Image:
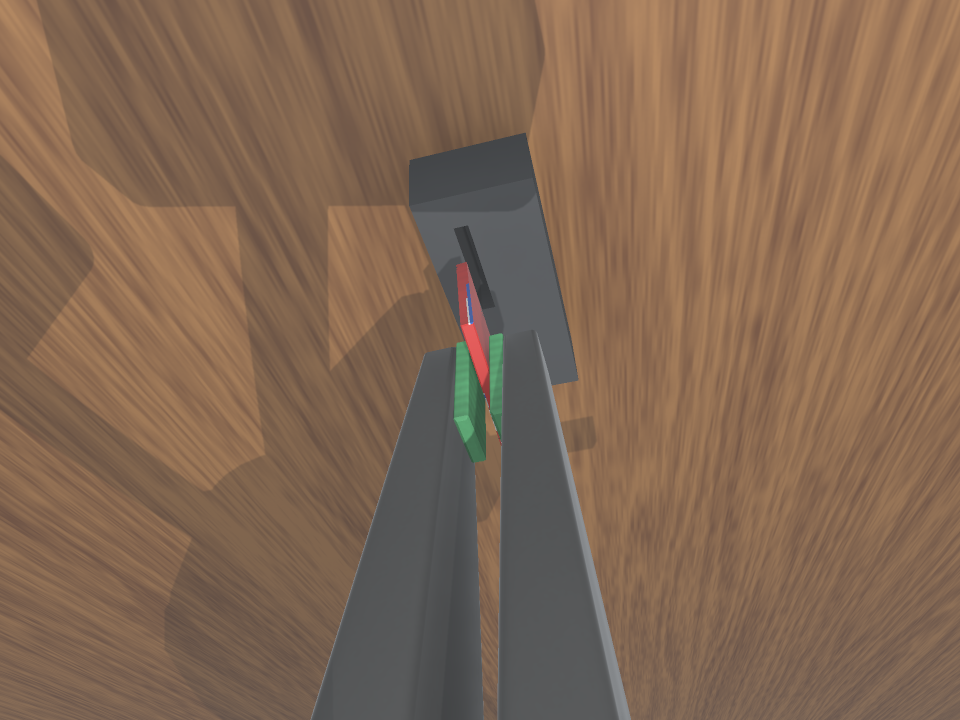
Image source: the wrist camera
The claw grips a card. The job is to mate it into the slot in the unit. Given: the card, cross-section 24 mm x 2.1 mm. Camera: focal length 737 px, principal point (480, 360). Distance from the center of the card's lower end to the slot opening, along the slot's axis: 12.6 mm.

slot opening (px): (475, 270)
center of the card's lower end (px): (479, 318)
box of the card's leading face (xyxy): [456, 261, 500, 371]
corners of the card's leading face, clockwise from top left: (456, 264), (466, 261), (500, 368), (491, 371)
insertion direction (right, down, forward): [-0.06, -0.79, 0.61]
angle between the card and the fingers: 16 deg
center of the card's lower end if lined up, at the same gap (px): (479, 315)
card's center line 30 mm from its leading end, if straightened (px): (488, 447)
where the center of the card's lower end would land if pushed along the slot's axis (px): (475, 273)
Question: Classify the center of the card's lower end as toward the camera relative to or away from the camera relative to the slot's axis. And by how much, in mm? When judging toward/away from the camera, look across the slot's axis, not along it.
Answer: away, 1.0 mm
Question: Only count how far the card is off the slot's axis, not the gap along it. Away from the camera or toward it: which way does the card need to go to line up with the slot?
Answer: toward
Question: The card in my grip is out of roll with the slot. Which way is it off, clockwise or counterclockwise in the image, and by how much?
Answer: Counterclockwise, by 2°.
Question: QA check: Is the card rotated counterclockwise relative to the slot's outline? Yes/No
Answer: Yes
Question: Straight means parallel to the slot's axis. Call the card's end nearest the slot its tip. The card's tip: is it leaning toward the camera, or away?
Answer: away
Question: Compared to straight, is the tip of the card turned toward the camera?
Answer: No
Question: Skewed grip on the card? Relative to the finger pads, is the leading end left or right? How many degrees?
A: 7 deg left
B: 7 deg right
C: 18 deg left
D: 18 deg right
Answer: A
